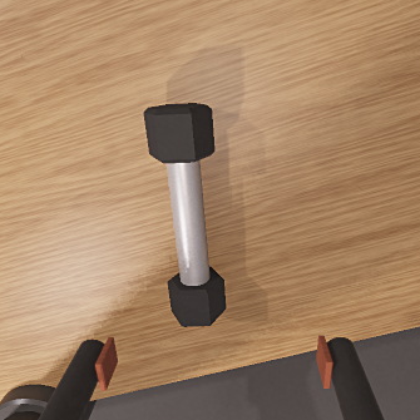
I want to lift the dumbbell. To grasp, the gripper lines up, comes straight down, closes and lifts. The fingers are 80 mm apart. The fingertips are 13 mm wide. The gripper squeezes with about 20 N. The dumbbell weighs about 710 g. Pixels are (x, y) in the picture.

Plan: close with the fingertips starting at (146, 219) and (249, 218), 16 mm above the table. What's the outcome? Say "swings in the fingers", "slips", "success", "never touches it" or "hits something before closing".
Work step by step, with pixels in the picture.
Way in: clear.
The fingers overlap it by 16 mm from their tips.
Width at the pads: 23 mm
Once gripped, the pads press on it head-on.
Weight: about 710 g
Center of mass: (189, 221), 0 mm horizontally from the middle of where it's gripped
The pads can hold that.
Answer: success
